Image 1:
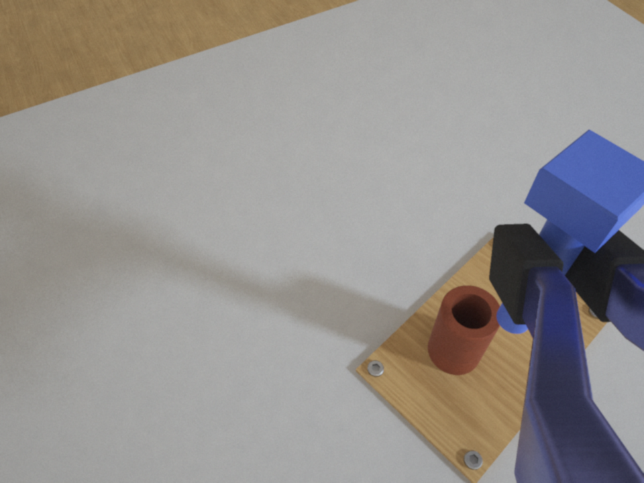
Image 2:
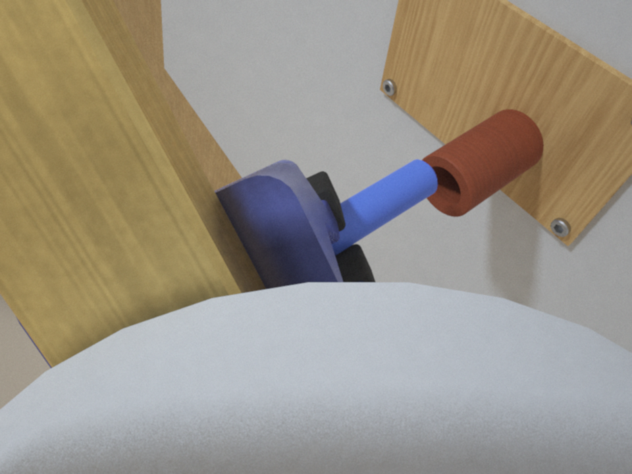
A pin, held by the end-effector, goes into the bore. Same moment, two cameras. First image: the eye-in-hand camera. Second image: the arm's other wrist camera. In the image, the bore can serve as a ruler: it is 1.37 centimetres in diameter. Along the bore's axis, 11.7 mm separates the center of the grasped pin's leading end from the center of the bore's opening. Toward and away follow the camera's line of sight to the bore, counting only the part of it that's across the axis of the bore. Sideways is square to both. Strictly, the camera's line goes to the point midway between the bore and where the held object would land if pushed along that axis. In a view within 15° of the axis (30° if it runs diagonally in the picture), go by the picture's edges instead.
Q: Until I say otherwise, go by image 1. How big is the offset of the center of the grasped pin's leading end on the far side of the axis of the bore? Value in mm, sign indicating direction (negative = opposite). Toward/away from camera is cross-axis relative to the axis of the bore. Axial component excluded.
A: -2.8
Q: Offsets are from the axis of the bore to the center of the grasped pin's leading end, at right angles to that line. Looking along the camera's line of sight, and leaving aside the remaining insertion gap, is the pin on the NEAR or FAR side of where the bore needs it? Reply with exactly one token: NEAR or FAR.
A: NEAR
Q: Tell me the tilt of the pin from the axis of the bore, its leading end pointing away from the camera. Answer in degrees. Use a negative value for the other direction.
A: -1
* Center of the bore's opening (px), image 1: [471, 311]
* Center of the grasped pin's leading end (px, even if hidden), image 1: [512, 320]
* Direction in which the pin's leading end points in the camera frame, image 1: [0.02, 0.58, 0.82]
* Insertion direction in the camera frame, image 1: [0.03, 0.57, 0.82]
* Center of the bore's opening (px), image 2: [442, 186]
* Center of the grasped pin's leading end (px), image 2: [425, 175]
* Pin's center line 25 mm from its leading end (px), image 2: [355, 218]
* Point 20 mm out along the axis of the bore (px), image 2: [394, 218]
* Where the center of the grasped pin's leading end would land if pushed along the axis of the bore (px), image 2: [454, 157]
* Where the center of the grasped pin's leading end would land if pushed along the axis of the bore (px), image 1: [503, 335]
